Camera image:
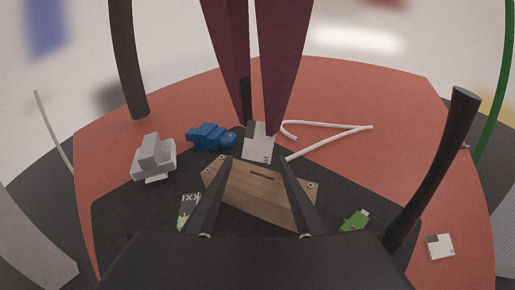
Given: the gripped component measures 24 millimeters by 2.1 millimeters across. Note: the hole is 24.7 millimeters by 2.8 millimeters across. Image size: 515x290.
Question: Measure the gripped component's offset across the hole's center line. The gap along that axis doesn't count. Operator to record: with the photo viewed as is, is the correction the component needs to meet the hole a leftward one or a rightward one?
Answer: Rightward
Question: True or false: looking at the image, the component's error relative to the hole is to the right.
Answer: False
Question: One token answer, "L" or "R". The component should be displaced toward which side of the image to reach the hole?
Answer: R
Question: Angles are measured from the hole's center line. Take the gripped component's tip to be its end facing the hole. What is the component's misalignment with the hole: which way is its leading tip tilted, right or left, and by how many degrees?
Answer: Left, 16 degrees
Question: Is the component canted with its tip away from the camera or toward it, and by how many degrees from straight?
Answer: Tip toward the camera, 27°
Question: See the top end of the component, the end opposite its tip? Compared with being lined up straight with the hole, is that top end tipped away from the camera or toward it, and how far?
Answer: Away from the camera, 27 degrees.
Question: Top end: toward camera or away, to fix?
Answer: toward
